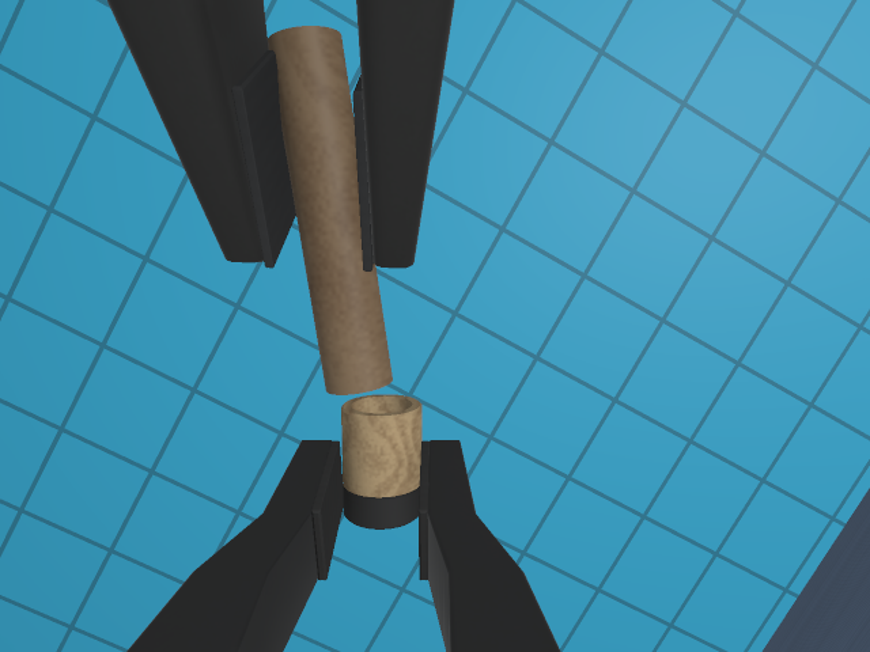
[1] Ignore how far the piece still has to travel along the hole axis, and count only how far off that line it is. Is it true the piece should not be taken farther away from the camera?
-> No
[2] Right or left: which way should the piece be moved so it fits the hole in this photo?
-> right
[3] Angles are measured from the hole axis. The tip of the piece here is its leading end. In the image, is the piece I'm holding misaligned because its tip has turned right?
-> Yes
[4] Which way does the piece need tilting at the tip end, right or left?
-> Left
